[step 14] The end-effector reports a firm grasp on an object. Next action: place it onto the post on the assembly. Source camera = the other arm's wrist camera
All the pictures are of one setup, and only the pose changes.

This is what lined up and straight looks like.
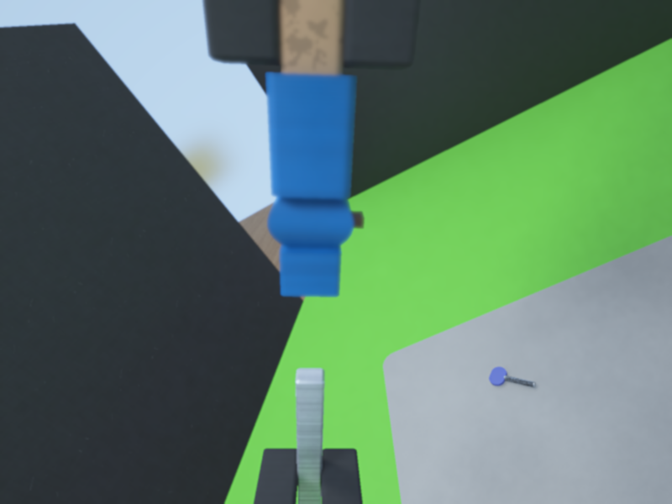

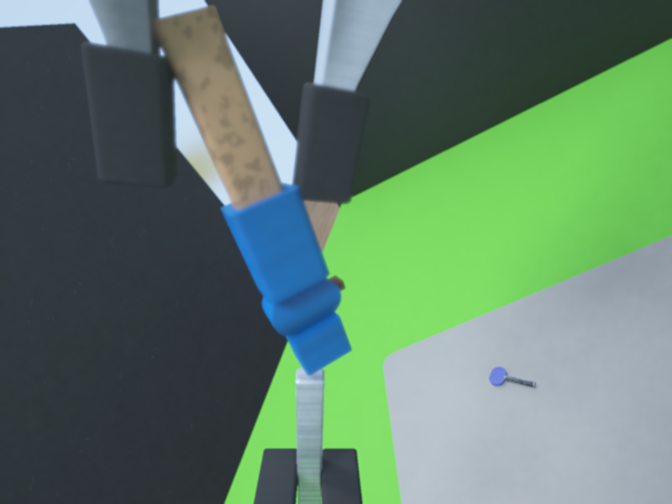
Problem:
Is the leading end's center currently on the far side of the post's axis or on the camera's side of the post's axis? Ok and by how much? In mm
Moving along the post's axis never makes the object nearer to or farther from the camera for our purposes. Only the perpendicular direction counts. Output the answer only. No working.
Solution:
0.1 mm to the far side
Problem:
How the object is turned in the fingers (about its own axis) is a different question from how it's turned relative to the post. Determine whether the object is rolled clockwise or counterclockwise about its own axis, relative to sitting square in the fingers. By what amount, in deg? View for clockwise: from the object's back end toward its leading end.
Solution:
11.0° counterclockwise
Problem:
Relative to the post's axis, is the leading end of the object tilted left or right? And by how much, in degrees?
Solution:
19.3° right
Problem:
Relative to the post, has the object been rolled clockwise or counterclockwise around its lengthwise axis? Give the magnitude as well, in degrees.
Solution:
24.7° counterclockwise
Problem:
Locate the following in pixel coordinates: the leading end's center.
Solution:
(323, 353)
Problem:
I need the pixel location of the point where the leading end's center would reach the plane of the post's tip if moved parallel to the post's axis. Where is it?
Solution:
(322, 374)

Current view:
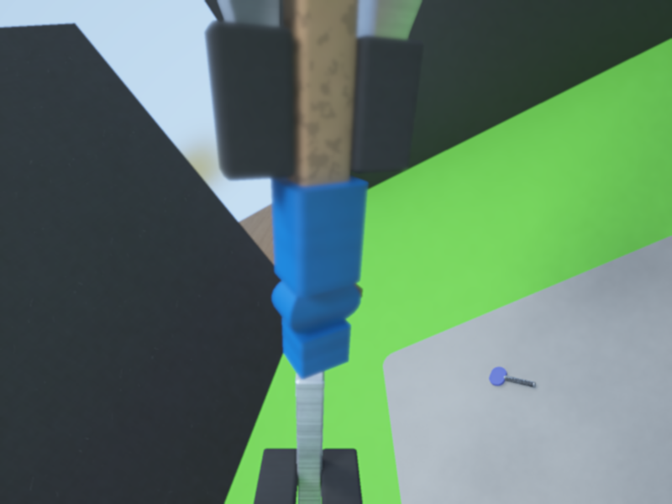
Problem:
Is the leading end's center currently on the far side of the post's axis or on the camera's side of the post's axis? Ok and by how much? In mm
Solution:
3.9 mm to the camera's side
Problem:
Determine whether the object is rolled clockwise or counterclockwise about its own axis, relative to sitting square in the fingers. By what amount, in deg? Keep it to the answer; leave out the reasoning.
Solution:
7.9° counterclockwise
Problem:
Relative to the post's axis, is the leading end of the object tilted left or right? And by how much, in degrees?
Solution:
0.0°
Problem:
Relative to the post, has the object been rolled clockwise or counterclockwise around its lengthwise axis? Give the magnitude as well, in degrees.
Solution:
29.0° counterclockwise
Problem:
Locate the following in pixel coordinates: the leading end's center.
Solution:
(315, 357)
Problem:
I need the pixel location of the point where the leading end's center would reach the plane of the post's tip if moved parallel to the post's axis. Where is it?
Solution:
(315, 388)

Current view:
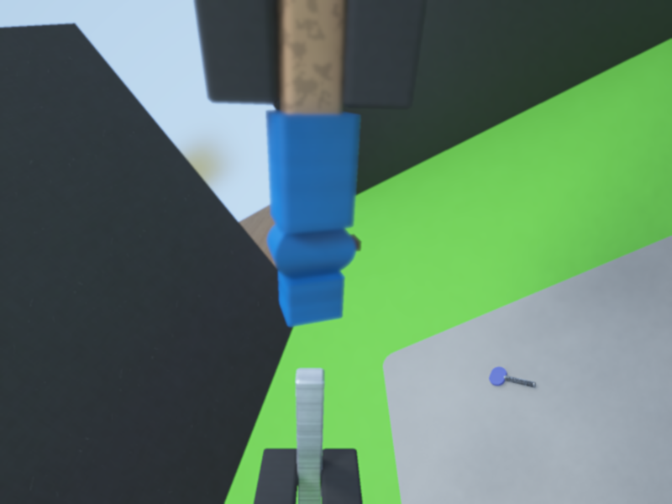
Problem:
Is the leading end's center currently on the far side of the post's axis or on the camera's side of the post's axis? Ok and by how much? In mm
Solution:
1.2 mm to the camera's side
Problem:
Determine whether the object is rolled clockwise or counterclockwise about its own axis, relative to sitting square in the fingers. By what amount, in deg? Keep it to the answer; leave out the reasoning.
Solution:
17.4° counterclockwise
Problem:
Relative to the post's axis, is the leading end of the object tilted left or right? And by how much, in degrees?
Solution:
0.0°
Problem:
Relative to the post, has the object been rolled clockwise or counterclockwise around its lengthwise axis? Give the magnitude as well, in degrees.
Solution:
17.4° counterclockwise
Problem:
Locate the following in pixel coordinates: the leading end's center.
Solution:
(310, 310)
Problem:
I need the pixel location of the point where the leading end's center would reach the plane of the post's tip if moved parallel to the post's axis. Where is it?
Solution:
(309, 378)

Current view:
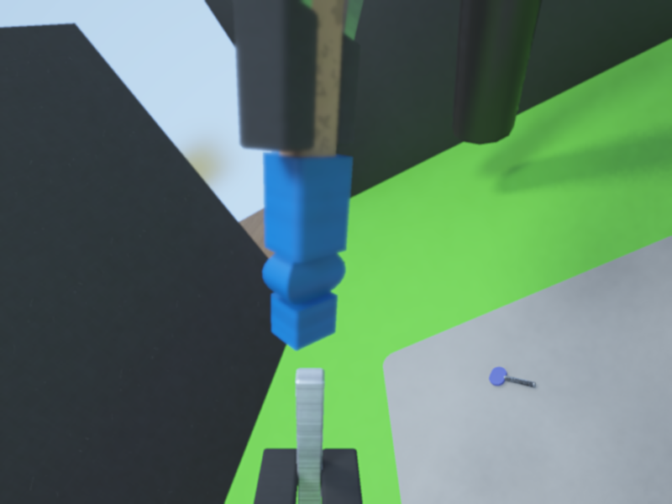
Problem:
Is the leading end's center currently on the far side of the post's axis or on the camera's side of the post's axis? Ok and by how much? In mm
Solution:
0.6 mm to the far side
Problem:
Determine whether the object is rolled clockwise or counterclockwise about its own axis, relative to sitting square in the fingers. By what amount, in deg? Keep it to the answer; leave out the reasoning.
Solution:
26.5° clockwise
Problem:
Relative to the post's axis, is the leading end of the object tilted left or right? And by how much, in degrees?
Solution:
1.4° left
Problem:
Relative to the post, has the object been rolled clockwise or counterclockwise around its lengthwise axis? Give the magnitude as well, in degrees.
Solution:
40.7° counterclockwise
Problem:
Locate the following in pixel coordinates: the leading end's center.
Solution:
(303, 332)
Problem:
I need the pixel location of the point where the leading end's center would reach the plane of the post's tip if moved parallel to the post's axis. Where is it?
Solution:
(303, 372)

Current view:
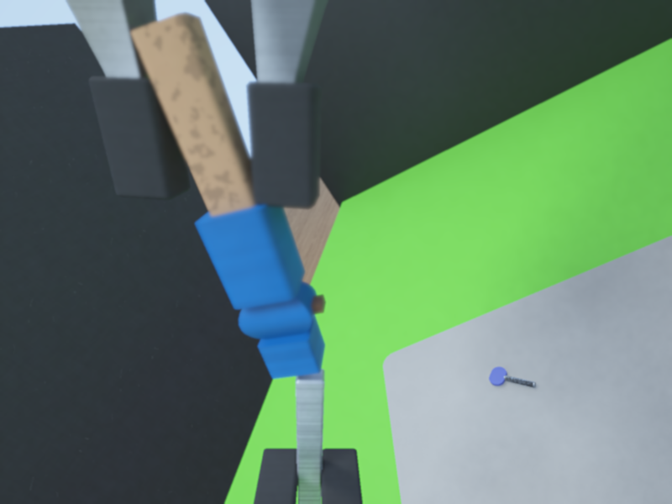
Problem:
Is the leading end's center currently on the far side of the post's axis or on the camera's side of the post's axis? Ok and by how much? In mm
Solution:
0.5 mm to the camera's side
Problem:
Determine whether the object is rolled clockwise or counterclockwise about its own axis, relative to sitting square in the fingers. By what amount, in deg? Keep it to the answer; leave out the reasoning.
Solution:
0.9° counterclockwise
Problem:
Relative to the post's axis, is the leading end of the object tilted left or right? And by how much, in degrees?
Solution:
16.7° right
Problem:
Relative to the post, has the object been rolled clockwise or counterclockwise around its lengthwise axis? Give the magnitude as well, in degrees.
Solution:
7.0° clockwise
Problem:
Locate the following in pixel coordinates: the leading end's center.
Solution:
(299, 361)
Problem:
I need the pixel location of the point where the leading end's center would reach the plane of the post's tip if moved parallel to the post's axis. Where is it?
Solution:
(300, 376)

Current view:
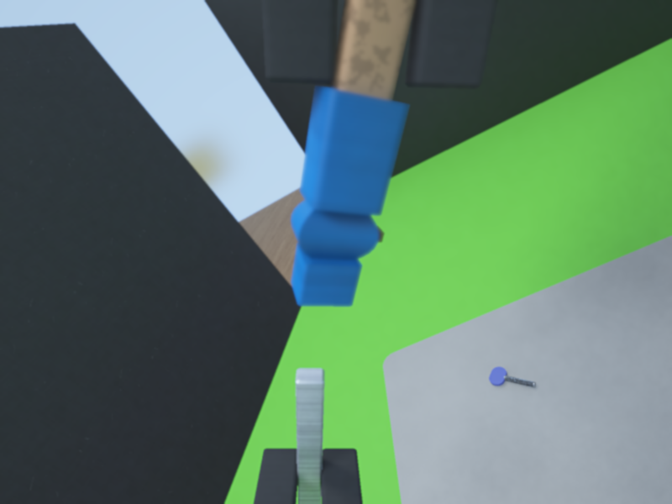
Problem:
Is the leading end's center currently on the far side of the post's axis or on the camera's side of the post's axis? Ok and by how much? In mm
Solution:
0.1 mm to the camera's side
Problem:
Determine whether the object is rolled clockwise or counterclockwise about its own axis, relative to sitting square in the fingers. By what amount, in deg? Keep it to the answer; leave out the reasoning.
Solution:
13.6° counterclockwise
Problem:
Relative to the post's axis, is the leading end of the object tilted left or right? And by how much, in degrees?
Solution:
8.7° left
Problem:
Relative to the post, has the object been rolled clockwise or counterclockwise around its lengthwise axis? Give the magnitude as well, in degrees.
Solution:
13.6° counterclockwise
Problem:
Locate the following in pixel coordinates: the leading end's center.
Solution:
(320, 294)
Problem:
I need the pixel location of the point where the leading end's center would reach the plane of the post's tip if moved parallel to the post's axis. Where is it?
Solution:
(319, 374)

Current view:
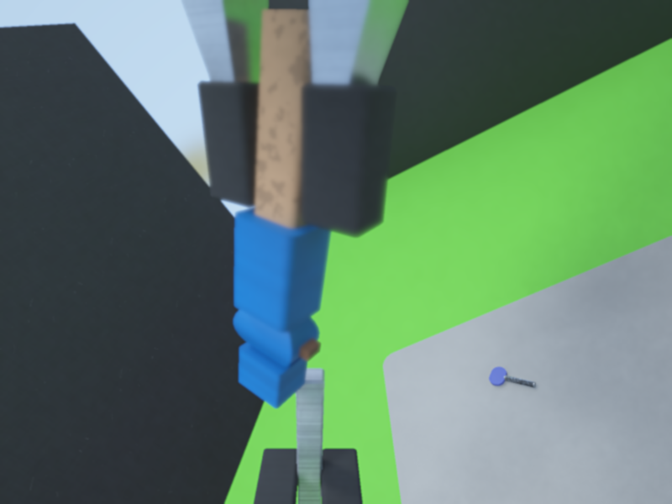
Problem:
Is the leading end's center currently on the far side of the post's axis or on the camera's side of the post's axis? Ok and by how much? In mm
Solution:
4.4 mm to the camera's side
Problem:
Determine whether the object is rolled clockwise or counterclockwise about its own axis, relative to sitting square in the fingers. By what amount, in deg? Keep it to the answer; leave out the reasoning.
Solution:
0.1° counterclockwise
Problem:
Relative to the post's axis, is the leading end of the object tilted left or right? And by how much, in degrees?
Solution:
5.7° left
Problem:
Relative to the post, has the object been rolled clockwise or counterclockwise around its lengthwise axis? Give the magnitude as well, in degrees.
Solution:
35.8° clockwise
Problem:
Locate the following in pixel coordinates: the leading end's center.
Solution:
(272, 382)
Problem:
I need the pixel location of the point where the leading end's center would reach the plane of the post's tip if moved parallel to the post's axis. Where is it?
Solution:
(272, 392)
